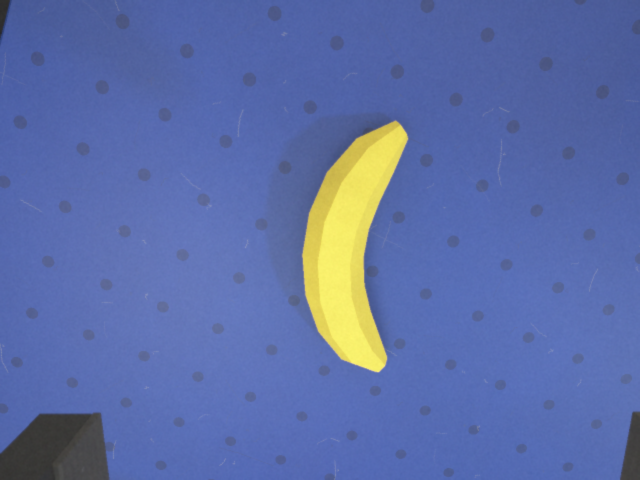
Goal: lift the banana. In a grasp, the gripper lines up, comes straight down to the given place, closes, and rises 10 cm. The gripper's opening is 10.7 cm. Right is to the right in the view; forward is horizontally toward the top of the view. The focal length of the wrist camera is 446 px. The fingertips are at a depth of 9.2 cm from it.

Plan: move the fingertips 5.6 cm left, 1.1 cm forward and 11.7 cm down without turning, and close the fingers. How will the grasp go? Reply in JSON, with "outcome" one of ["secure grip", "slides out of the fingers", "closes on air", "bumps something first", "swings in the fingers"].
{"outcome": "bumps something first"}

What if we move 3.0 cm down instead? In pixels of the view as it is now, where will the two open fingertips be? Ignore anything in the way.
(157, 375) and (551, 374)

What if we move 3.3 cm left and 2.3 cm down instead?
(19, 390) and (438, 389)

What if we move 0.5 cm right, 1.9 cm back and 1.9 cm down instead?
(167, 461) and (580, 460)

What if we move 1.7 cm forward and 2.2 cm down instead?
(141, 328) and (574, 328)
